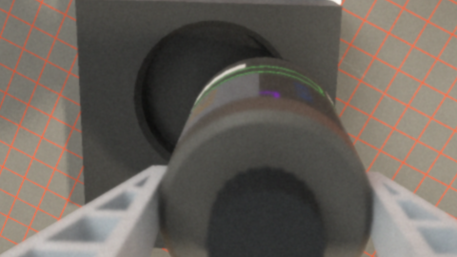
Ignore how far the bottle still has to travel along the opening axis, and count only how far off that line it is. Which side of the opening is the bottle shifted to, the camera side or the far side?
The far side, 6.3 mm.
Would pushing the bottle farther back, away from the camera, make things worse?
Yes
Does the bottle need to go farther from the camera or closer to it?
Closer to the camera, by 6.3 mm.
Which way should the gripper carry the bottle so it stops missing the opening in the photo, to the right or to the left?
It should carry it to the left.
